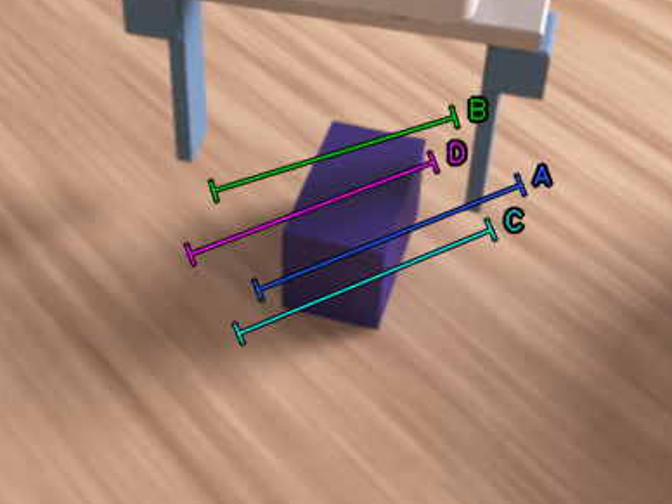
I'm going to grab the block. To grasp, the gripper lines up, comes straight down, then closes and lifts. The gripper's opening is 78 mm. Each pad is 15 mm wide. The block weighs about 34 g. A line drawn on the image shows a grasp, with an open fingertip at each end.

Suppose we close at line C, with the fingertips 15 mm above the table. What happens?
A finger catches its edge, and pushes it aside.
